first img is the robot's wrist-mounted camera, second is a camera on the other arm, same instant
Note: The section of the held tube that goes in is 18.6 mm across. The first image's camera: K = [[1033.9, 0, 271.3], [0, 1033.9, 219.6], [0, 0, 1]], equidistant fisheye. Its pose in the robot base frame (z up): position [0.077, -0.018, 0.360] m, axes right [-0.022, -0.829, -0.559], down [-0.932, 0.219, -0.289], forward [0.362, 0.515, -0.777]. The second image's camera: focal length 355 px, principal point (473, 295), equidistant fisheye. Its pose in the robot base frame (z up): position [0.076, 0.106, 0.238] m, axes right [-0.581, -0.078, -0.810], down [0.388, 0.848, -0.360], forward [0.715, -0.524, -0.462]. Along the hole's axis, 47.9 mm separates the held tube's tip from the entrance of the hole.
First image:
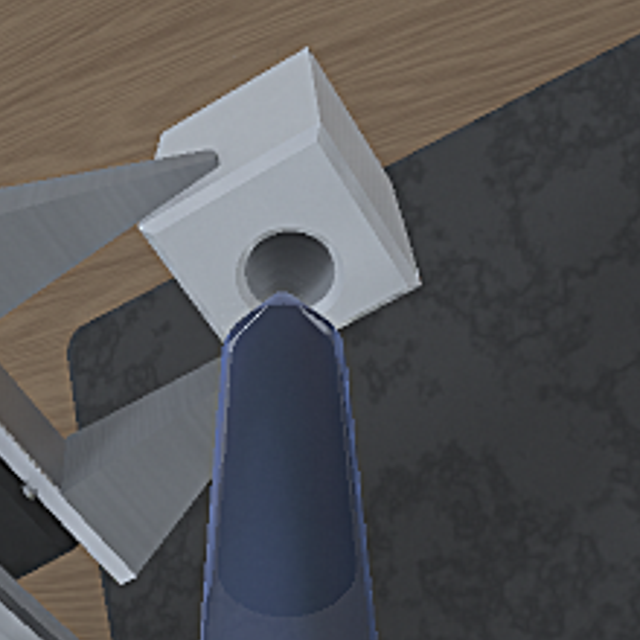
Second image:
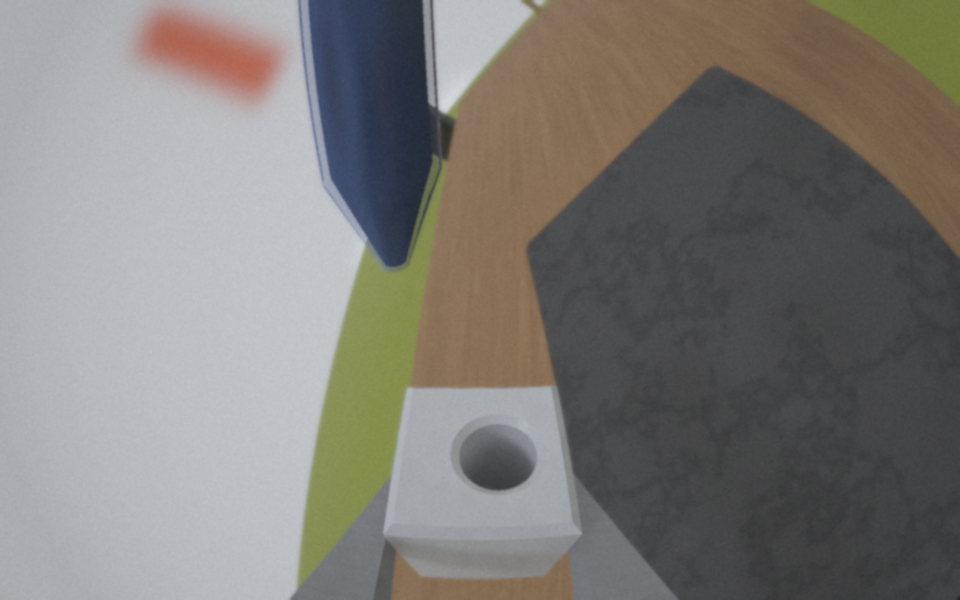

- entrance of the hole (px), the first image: (290, 276)
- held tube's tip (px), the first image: (282, 304)
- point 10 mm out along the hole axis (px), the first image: (291, 299)
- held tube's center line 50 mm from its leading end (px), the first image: (285, 501)
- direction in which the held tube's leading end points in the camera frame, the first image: [0.00, -0.42, 0.91]
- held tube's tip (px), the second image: (395, 265)
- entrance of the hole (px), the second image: (498, 452)
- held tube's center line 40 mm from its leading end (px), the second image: (366, 20)
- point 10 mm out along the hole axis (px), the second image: (499, 430)
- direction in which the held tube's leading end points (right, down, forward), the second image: [0.03, 0.81, 0.59]
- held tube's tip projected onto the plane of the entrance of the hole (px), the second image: (426, 424)
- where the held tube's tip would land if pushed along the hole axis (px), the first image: (277, 190)
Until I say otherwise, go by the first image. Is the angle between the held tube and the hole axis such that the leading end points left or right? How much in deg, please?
right, 1 deg
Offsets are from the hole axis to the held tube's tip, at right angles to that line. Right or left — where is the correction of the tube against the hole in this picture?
Right
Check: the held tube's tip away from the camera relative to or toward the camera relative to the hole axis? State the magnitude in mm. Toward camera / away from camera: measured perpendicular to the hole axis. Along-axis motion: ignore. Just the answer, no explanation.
toward, 20 mm
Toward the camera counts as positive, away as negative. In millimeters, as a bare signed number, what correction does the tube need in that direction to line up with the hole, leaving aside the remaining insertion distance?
-20
